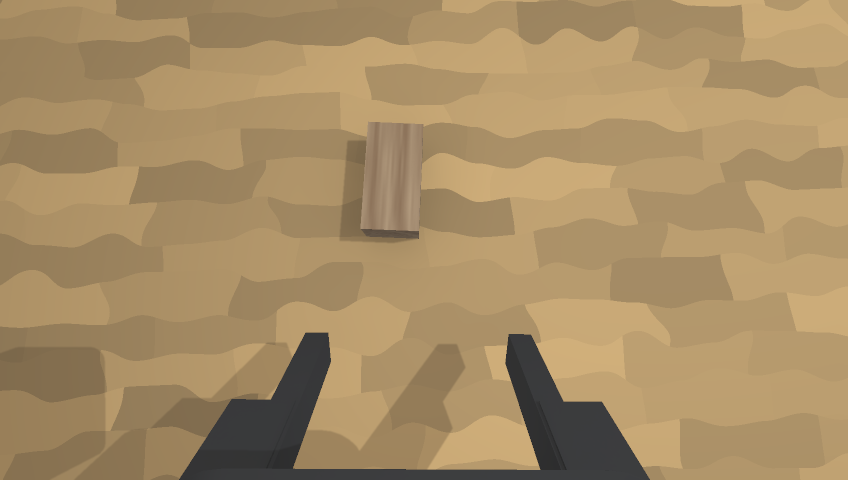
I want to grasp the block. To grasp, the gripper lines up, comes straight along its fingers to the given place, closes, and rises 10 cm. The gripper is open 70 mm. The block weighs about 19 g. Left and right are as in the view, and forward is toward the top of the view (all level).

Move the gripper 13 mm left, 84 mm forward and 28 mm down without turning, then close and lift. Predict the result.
It's held firmly, and lifts cleanly.
